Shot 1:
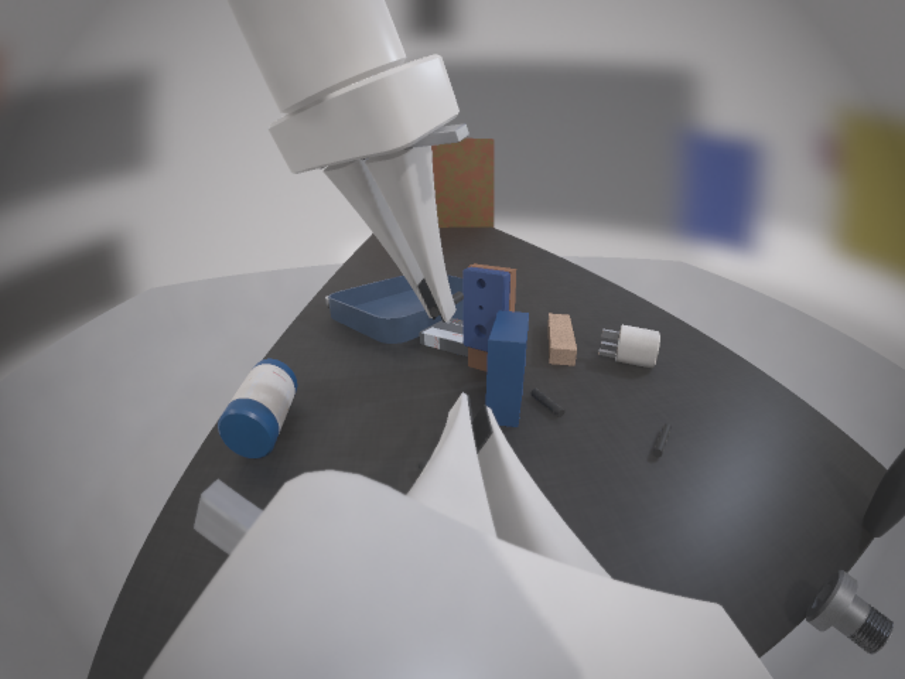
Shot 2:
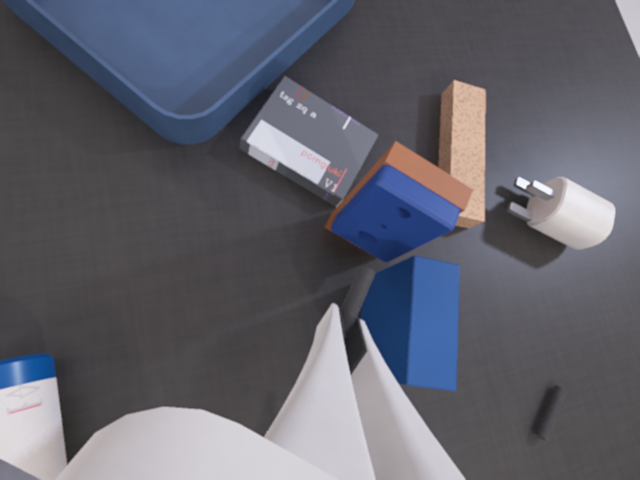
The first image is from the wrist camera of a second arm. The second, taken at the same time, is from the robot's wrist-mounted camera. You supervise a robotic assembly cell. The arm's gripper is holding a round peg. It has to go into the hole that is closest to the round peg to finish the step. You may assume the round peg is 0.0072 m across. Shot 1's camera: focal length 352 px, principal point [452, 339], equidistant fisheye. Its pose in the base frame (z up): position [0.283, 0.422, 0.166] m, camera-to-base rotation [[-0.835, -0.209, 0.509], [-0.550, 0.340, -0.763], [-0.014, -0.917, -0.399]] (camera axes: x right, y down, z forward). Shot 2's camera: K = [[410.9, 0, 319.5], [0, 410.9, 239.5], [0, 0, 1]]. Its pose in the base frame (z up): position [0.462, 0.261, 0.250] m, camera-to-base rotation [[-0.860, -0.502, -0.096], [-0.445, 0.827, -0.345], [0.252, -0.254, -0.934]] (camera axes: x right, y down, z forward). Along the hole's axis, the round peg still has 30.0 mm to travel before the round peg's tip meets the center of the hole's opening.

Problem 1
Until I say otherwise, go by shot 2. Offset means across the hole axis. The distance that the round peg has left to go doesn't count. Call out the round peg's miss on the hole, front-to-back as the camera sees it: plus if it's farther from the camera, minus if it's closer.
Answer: +2.8 mm
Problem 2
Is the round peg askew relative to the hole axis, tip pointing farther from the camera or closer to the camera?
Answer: Closer
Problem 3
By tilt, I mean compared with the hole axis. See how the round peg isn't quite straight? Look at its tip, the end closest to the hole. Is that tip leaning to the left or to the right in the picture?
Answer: Left
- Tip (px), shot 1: [459, 296]
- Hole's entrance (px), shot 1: [481, 283]
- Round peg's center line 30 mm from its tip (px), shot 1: [438, 309]
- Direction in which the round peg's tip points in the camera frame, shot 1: [0.51, -0.41, 0.76]
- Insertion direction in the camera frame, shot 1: [0.55, -0.34, 0.76]
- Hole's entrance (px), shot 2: [401, 212]
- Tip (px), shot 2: [367, 269]
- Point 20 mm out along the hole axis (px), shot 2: [383, 250]
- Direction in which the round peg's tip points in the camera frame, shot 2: [0.42, -0.86, 0.28]
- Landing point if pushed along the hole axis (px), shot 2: [394, 212]
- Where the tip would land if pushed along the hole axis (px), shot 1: [478, 287]
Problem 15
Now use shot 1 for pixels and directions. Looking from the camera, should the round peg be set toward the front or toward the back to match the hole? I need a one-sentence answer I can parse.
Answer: It should be set toward the front.
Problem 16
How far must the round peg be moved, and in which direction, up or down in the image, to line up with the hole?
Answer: 2.1 mm up
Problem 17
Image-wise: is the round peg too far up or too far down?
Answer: Too far down
